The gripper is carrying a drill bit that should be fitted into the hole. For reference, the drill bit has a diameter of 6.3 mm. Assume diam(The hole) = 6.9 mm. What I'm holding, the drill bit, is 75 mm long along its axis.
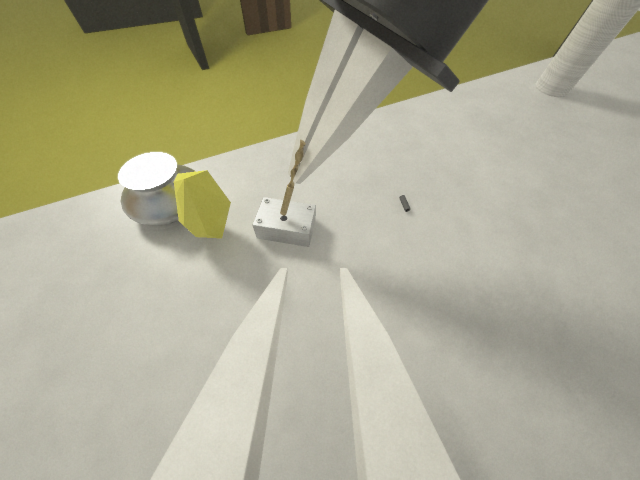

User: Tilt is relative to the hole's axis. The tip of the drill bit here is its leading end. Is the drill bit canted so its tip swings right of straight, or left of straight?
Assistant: Left

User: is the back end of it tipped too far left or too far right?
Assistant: right

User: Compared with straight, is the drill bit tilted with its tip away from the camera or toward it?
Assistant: It's tilted with its tip toward the camera.
